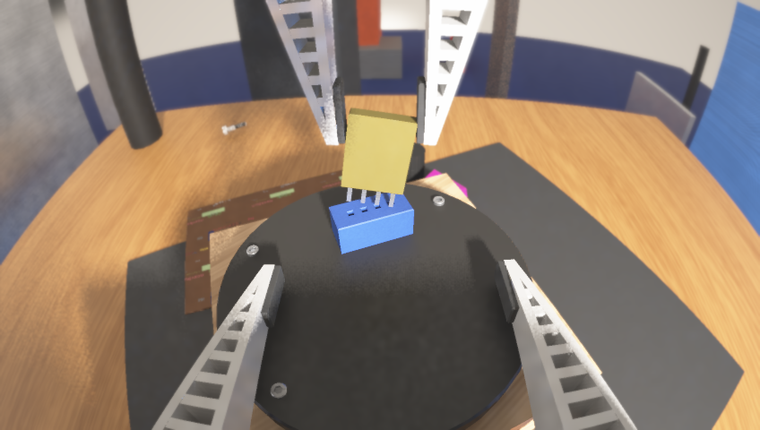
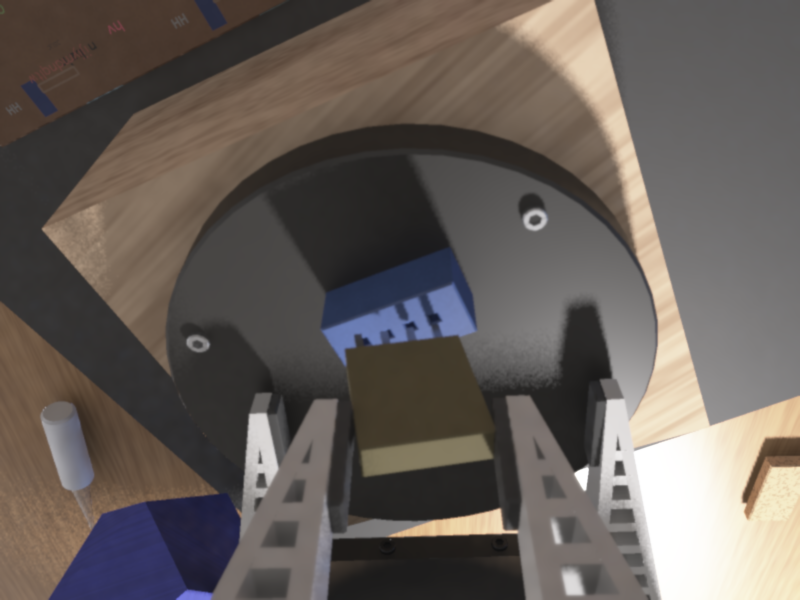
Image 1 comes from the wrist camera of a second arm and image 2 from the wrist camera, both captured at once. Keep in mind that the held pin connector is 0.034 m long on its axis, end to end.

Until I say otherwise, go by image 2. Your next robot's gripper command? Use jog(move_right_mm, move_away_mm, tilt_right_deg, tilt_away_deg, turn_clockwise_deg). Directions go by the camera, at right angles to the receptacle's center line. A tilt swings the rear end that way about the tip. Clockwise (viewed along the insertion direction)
jog(0.4, 0.9, -9, 5, -22)
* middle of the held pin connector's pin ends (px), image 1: (369, 202)
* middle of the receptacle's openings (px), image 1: (370, 207)
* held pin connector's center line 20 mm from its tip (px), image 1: (377, 154)
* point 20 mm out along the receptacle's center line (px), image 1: (368, 161)
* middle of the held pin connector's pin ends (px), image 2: (396, 332)
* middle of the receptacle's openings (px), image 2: (398, 330)
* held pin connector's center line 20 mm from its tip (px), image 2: (413, 397)
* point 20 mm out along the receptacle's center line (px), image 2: (397, 403)
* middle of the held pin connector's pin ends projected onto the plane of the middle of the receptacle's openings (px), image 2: (396, 327)
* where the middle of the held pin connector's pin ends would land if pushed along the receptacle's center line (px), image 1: (369, 206)
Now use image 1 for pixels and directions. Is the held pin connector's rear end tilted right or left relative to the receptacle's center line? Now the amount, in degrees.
10° right
